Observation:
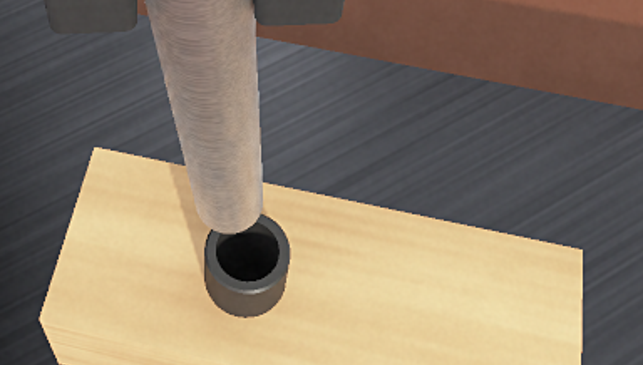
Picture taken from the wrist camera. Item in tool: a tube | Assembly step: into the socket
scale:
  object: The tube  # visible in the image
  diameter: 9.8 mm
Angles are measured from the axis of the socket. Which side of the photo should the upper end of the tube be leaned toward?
The right.
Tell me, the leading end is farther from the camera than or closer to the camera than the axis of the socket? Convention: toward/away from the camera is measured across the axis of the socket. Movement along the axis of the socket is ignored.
Closer
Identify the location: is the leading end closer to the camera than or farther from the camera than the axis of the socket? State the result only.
Closer
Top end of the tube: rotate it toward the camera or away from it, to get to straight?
Away
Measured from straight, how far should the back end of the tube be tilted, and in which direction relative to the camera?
6.9°, away from the camera
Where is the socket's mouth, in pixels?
(247,250)
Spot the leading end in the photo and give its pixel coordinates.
(229,200)
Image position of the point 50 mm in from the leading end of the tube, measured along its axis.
(207,50)
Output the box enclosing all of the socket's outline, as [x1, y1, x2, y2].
[215, 220, 279, 281]
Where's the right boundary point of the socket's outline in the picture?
(279,253)
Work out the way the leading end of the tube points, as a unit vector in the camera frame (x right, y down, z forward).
[0.08, 0.47, 0.88]
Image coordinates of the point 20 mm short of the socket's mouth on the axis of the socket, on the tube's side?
(251,199)
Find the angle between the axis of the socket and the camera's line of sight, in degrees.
21.1°
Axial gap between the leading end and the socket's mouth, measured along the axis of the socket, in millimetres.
22 mm
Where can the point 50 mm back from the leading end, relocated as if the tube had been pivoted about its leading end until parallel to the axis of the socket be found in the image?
(237,0)
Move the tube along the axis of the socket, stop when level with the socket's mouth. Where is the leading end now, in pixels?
(226,255)
